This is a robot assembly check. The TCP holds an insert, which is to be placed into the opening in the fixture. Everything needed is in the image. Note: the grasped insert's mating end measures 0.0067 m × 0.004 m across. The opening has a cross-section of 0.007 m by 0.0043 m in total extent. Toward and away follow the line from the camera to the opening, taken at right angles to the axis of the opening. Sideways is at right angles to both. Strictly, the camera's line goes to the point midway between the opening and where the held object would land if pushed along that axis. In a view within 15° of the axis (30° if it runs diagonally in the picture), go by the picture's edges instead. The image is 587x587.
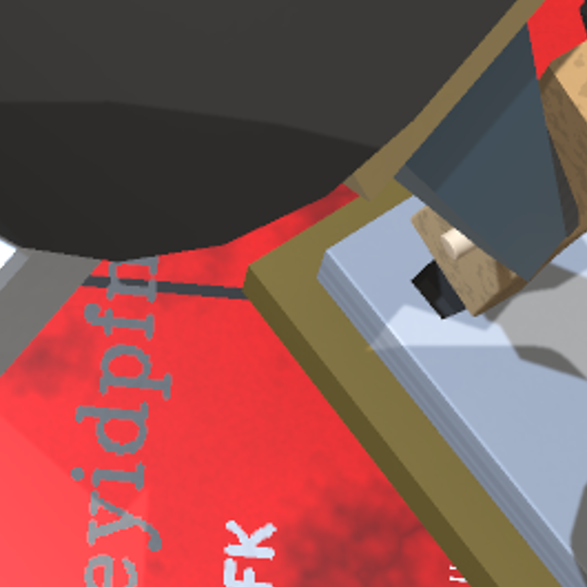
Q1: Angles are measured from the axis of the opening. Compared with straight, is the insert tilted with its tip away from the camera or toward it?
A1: It's tilted with its tip away from the camera.
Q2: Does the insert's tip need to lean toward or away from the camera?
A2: It needs to lean toward the camera.
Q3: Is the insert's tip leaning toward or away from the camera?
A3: It's leaning away from the camera.
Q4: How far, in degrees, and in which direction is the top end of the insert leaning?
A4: 6° to the right
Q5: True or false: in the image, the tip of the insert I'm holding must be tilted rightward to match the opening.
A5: True
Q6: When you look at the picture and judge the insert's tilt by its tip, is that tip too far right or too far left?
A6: The tip is too far left.
